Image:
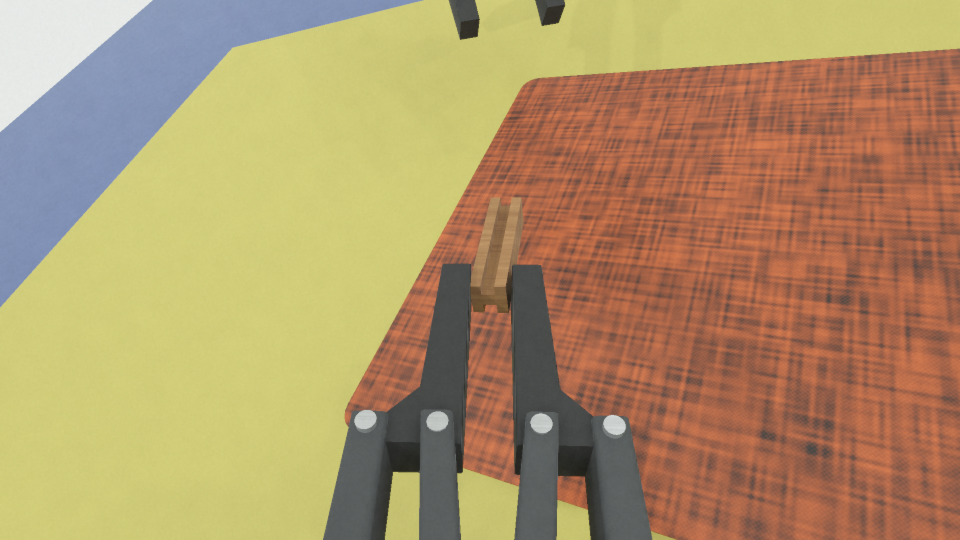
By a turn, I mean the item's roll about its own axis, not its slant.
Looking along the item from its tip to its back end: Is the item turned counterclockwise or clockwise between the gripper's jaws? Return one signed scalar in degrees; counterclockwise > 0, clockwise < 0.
-7
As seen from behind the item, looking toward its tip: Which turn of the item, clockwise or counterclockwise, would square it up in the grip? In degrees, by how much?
clockwise, 7°
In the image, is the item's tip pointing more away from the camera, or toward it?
away
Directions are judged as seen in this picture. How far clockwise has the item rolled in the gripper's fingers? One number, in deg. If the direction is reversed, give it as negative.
-7
